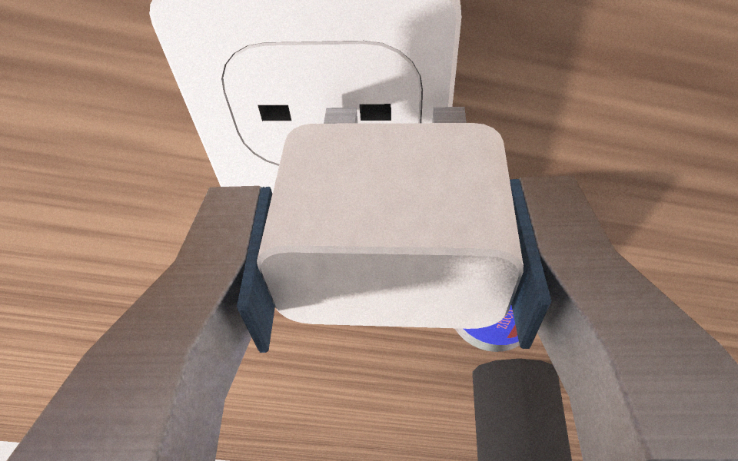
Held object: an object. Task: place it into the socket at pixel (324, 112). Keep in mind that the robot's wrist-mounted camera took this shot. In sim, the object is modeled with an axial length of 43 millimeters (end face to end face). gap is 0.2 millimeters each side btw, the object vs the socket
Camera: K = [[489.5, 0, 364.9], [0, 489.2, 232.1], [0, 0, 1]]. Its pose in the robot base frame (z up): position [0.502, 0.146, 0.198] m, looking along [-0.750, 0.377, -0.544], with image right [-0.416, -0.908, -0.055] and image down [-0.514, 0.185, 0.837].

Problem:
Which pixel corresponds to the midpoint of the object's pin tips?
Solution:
(394, 113)
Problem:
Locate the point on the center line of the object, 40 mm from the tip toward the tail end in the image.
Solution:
(388, 276)
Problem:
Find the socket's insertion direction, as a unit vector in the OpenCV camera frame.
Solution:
[0.06, -0.79, 0.61]
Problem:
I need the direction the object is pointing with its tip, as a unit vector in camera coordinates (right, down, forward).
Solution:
[0.06, -0.80, 0.60]
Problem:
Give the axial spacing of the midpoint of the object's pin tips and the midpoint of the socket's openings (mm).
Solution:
2.3 mm
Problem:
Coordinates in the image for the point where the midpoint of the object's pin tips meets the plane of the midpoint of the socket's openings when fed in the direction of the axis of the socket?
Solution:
(395, 106)
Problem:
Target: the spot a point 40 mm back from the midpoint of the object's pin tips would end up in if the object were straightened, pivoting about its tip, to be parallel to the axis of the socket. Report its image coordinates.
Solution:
(389, 275)
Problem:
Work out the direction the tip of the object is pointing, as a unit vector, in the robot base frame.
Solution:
[-0.07, 0.02, -1.00]
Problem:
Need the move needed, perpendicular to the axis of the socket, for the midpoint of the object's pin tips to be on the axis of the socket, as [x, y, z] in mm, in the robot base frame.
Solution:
[4.1, 14.7, 0.1]
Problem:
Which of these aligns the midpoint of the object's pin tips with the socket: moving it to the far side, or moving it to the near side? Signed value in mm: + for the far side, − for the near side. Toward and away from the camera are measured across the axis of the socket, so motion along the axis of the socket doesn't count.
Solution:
+3.8
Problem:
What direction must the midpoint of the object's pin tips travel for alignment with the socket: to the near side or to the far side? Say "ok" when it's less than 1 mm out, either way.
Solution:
far side
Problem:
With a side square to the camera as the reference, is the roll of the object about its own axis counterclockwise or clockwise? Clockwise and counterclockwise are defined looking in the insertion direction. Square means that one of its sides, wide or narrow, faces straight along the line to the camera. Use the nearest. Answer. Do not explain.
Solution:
counterclockwise
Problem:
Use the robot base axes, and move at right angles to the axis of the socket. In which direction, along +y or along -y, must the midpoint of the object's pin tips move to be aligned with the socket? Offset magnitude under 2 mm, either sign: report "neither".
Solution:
+y
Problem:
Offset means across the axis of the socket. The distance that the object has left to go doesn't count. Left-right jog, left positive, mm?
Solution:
14.8 mm
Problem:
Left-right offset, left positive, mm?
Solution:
-14.8 mm
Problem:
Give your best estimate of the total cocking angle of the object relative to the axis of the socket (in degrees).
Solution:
0 degrees
